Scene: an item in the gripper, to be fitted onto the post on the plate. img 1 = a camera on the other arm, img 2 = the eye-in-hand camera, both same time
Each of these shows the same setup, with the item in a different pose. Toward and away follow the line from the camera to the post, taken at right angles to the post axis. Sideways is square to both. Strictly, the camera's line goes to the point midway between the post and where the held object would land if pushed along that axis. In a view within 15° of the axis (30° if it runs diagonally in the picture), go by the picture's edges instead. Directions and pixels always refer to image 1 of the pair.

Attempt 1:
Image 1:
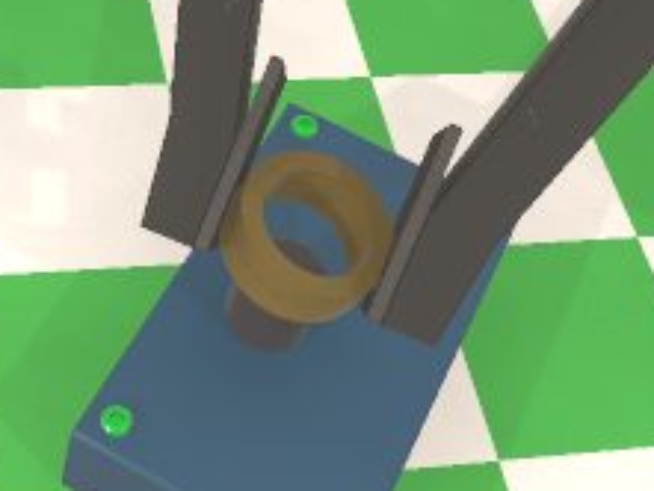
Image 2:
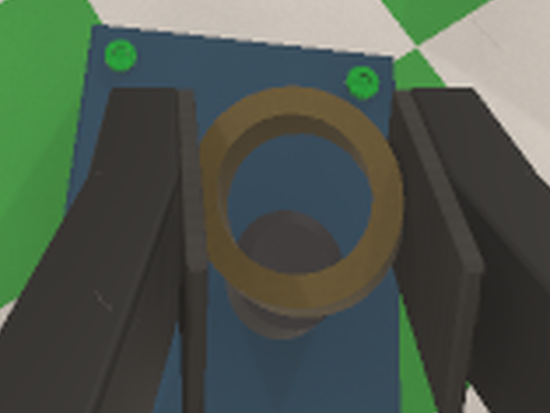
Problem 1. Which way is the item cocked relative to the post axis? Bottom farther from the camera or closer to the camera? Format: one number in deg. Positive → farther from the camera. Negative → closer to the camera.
0

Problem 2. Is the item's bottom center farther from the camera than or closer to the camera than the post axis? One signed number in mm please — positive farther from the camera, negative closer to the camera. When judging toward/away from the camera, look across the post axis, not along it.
-5.1
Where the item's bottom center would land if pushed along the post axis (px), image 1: (276,289)
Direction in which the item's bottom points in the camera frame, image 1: [-0.30, 0.44, 0.85]

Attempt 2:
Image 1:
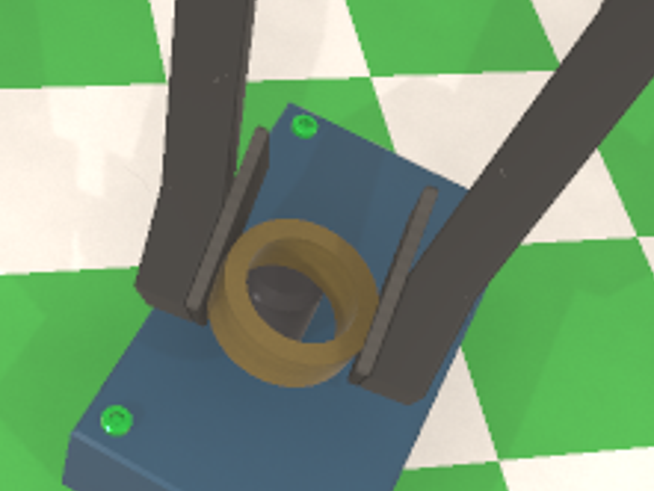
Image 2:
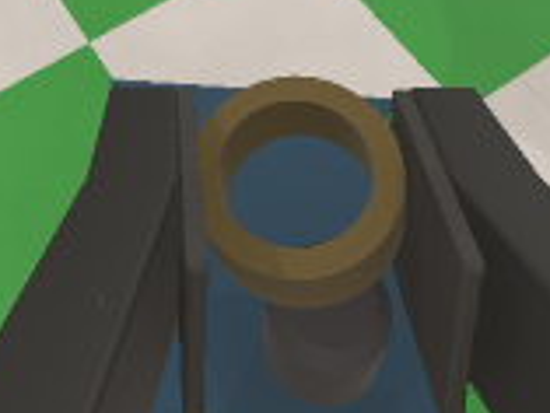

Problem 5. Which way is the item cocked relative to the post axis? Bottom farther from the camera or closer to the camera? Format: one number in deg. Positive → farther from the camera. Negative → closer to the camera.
1

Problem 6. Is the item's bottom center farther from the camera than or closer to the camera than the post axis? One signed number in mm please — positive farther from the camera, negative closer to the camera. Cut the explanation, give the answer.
-10.6
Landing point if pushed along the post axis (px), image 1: (279,322)
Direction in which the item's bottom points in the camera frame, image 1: [-0.23, 0.47, 0.86]

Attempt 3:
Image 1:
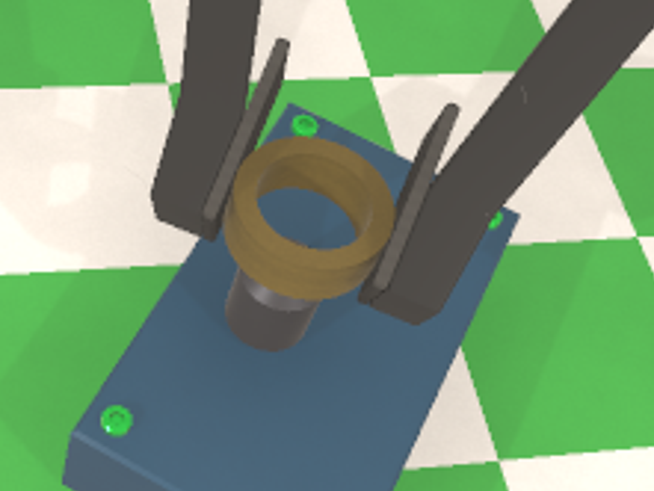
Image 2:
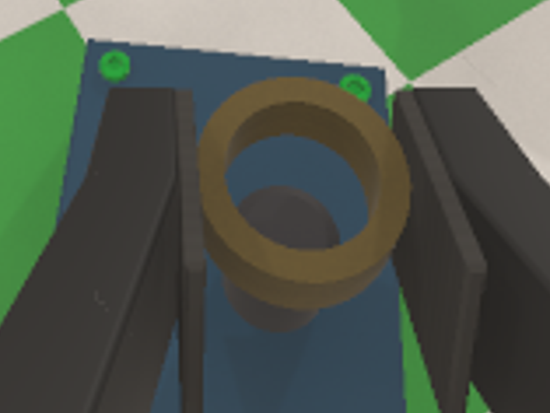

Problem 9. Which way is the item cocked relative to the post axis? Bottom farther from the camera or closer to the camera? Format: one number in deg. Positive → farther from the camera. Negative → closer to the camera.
0

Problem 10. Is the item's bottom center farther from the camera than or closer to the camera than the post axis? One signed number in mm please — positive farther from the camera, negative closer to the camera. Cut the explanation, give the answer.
0.0
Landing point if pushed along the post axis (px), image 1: (286,266)
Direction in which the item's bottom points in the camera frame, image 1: [-0.10, 0.54, 0.83]

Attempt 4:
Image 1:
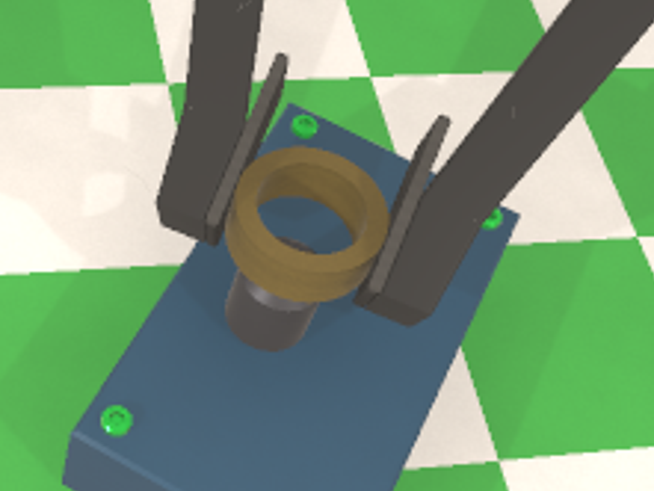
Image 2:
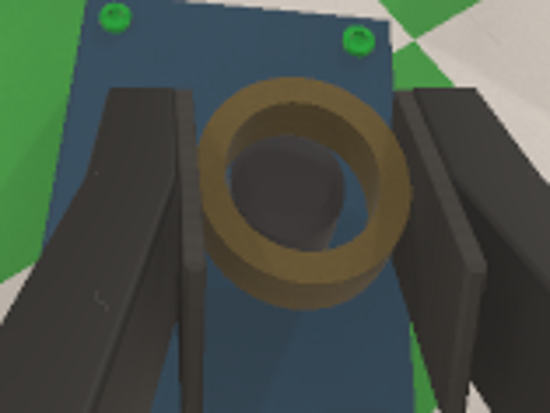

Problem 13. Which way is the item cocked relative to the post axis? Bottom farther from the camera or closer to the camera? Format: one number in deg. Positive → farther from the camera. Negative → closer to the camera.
0

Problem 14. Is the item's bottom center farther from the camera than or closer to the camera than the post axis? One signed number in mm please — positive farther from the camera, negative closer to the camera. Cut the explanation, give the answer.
4.6
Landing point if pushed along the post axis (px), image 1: (296,246)
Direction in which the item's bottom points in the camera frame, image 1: [-0.10, 0.55, 0.83]

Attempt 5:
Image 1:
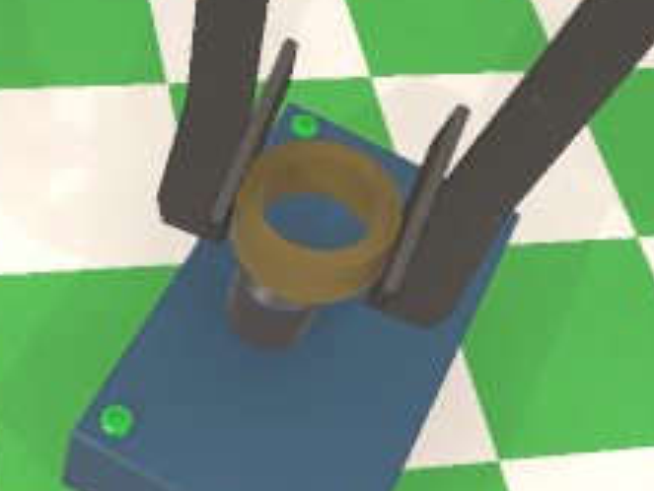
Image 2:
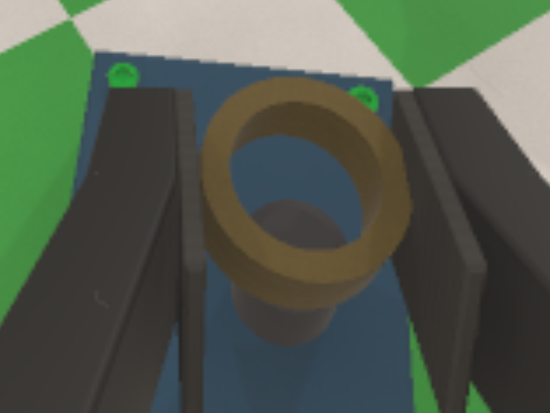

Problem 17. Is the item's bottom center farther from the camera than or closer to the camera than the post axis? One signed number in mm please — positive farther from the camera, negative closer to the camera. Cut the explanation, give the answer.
-1.2
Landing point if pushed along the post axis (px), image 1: (294,276)
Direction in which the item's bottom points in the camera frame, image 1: [-0.01, 0.58, 0.82]
